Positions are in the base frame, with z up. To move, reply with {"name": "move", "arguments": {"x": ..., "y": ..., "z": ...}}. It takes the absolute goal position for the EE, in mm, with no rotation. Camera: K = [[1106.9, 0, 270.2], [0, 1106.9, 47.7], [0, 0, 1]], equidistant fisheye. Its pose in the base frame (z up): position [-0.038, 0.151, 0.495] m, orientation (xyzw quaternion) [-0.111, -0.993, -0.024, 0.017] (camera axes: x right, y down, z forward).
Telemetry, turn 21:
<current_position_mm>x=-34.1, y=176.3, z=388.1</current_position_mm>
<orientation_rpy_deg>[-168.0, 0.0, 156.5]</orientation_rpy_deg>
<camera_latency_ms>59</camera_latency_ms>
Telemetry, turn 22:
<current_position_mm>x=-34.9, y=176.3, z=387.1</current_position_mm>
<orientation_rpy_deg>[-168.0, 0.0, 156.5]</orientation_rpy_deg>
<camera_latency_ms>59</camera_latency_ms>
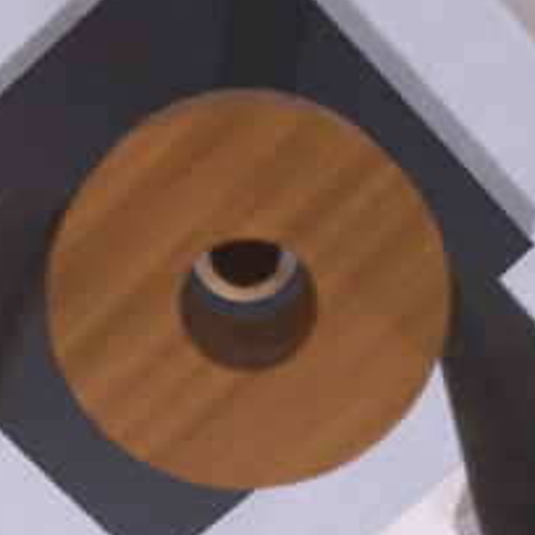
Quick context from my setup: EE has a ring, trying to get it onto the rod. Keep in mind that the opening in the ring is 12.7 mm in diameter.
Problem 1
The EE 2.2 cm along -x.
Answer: {"name": "move", "arguments": {"x": -56.9, "y": 176.3, "z": 387.1}}
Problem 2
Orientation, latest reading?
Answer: [-168.0, 0.0, 156.5]
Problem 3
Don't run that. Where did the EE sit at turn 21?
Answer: x=-34.1, y=176.3, z=388.1
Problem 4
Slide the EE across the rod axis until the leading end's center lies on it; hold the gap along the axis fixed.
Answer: {"name": "move", "arguments": {"x": -34.9, "y": 176.3, "z": 387.1}}
